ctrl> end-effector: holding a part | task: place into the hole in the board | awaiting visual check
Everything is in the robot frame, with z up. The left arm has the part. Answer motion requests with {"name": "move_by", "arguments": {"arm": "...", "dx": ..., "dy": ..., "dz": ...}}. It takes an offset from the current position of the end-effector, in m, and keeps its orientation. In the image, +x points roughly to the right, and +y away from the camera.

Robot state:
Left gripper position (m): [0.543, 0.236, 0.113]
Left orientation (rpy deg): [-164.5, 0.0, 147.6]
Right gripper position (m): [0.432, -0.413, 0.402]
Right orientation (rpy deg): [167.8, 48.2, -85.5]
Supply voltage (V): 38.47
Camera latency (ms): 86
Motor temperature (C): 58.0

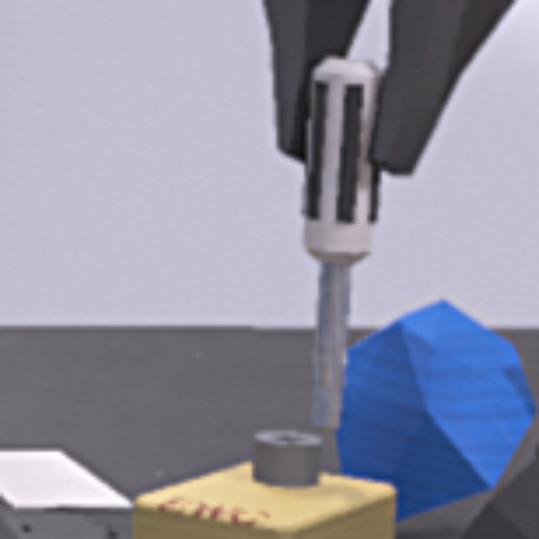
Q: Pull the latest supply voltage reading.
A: 38.47 V

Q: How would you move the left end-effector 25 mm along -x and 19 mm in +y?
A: {"name": "move_by", "arguments": {"arm": "left", "dx": -0.025, "dy": 0.019, "dz": 0.000}}
